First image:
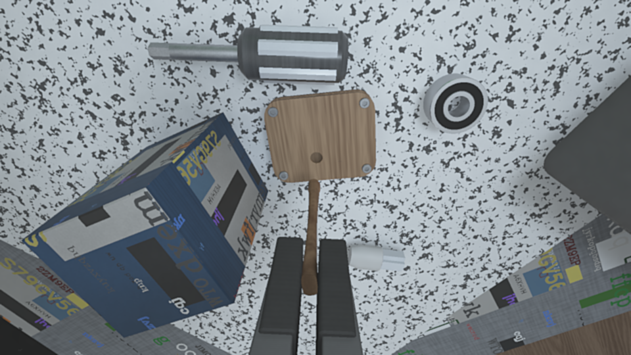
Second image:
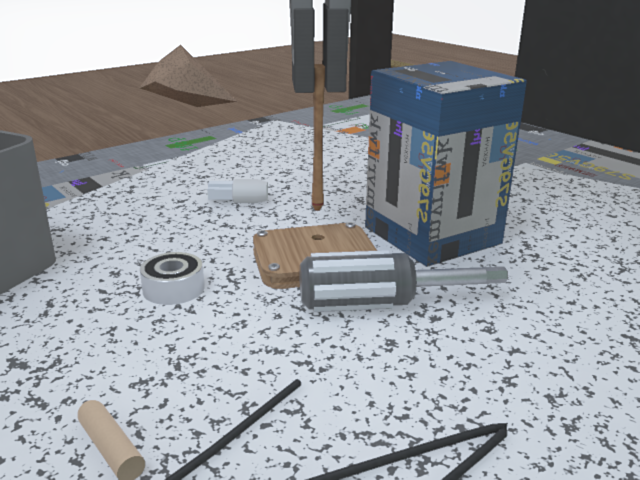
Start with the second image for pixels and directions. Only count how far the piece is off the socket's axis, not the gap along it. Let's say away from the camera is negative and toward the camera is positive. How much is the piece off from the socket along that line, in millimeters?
-9 mm
